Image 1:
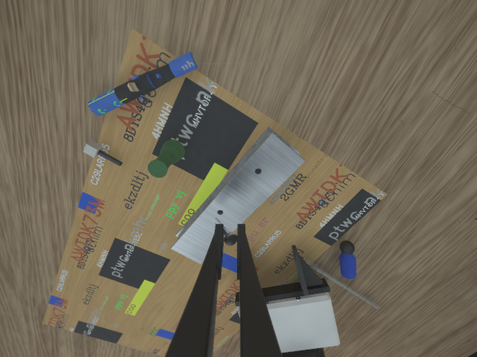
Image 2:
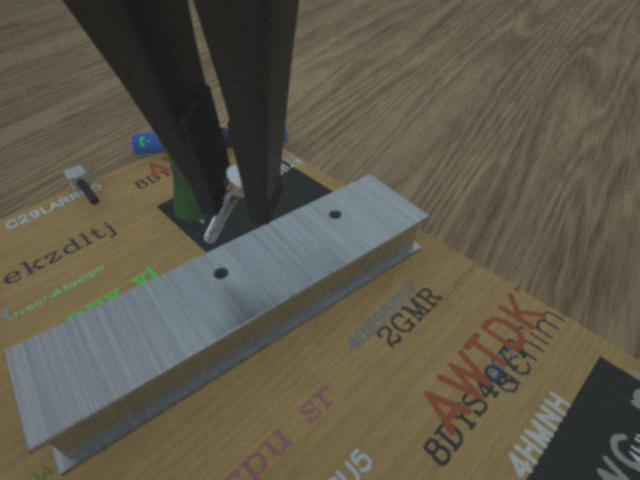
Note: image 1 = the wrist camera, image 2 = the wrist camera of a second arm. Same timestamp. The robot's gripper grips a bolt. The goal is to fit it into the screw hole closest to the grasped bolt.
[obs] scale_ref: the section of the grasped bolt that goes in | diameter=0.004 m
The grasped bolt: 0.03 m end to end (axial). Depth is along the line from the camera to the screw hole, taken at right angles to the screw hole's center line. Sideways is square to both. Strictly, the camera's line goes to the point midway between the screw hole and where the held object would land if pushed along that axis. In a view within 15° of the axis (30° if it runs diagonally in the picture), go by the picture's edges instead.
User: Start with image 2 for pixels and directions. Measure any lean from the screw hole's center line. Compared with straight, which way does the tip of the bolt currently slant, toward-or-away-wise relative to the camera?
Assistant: Away from the camera
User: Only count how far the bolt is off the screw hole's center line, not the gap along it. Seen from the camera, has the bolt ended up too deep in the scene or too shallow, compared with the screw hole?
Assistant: Too deep
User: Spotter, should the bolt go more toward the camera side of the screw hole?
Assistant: Yes
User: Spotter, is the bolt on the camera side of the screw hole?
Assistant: No
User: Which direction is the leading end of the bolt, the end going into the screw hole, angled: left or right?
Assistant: left
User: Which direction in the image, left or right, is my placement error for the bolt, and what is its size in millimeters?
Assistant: Left, 0.8 mm
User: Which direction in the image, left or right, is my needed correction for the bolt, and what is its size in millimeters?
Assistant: Right, 0.8 mm
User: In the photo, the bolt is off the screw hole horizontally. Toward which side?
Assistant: The left side
